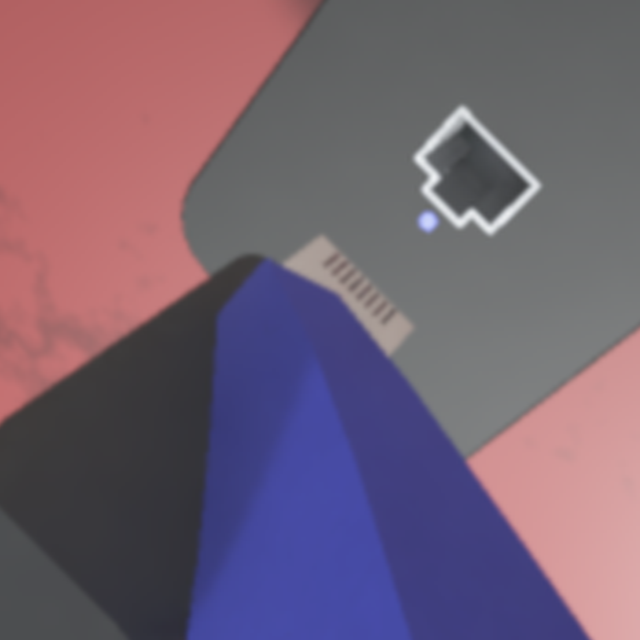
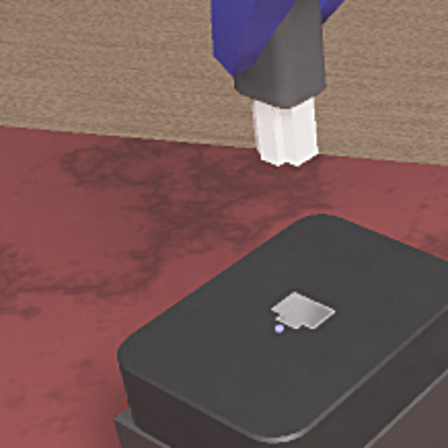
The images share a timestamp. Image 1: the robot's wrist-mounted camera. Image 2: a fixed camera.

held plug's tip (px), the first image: (345, 303)
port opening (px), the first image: (476, 171)
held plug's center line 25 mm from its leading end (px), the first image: (221, 420)
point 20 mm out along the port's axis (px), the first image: (424, 218)
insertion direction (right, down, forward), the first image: [0.48, -0.48, 0.74]
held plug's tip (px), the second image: (287, 152)
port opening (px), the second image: (303, 310)
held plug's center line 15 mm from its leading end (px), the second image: (280, 89)
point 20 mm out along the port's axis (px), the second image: (295, 242)
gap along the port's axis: 44.3 mm
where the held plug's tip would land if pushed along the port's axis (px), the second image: (305, 312)
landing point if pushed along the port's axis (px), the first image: (479, 178)
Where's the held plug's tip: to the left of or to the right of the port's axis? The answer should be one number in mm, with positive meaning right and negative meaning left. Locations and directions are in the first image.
0.5
